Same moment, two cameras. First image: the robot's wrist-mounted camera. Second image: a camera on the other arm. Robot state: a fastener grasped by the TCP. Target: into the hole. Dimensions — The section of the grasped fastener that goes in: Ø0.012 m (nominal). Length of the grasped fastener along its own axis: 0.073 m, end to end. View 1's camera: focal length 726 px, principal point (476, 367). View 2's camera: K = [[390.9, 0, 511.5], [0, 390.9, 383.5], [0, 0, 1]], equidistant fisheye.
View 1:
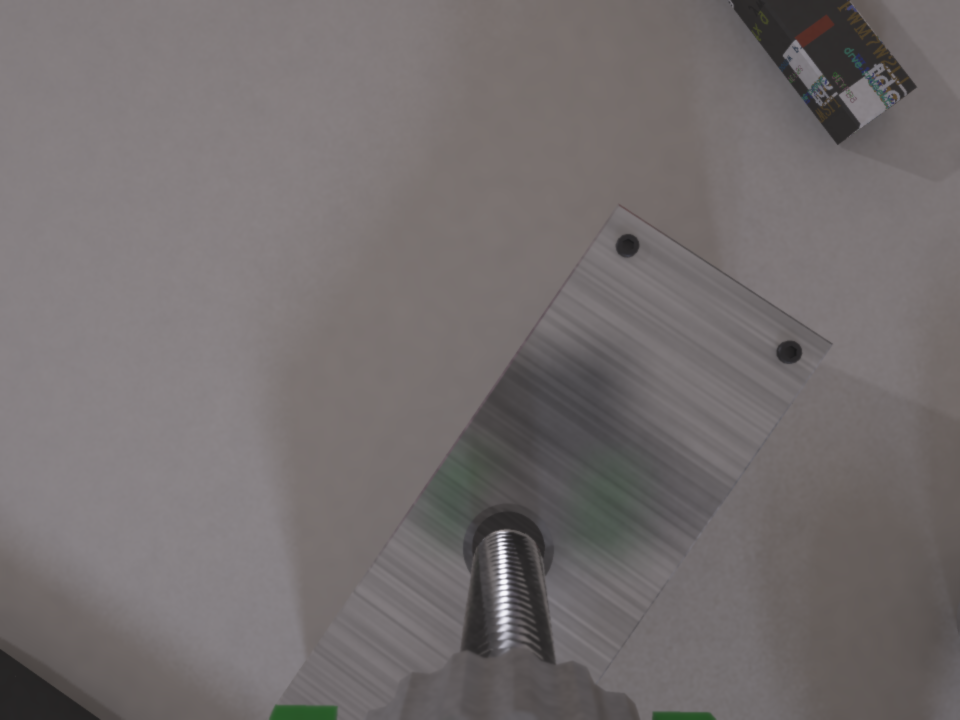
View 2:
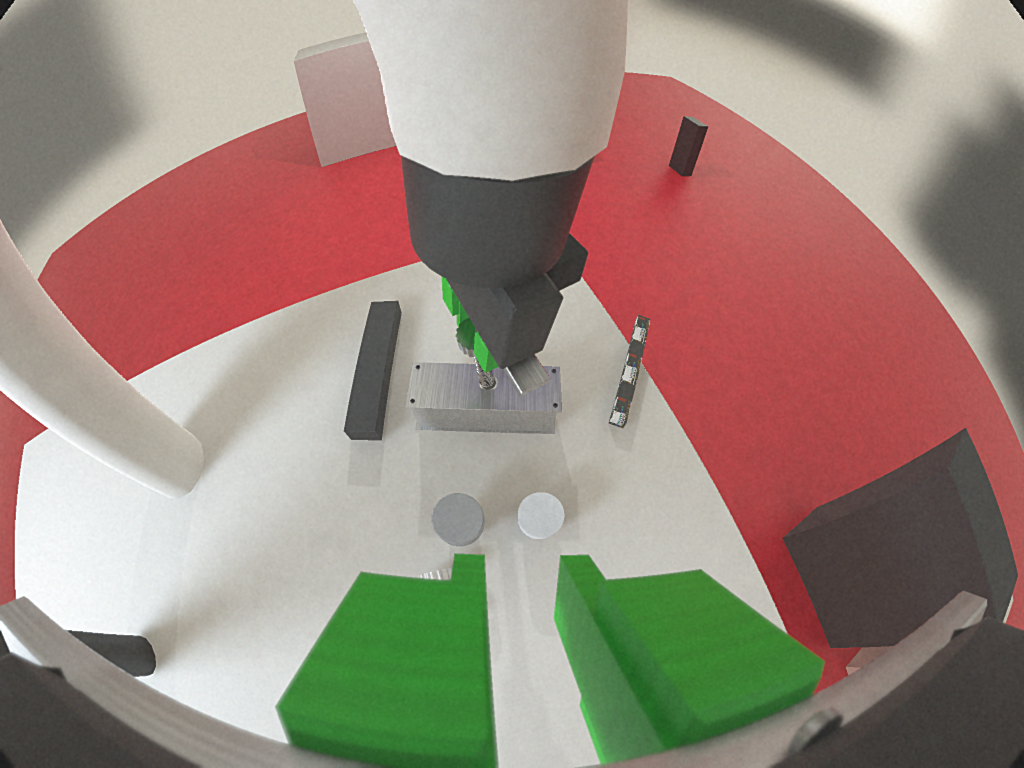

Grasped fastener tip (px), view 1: (507, 561)
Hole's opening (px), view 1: (508, 549)
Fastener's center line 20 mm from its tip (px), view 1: (507, 608)
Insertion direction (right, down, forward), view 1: [0.07, 0.02, 1.00]
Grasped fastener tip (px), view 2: (486, 381)
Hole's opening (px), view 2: (488, 382)
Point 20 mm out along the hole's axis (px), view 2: (487, 369)
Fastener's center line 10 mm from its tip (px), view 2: (485, 375)
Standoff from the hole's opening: 2.9 mm
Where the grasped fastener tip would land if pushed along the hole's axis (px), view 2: (486, 383)
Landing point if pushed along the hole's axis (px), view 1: (508, 557)
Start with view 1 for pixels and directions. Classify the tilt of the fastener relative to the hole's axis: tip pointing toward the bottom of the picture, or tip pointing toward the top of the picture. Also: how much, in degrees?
5° up
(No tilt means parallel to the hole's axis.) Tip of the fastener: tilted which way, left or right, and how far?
2° to the left
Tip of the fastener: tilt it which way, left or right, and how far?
2° to the right
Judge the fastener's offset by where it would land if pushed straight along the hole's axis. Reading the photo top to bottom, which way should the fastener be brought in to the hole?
Toward the top
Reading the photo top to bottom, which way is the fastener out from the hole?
Toward the bottom
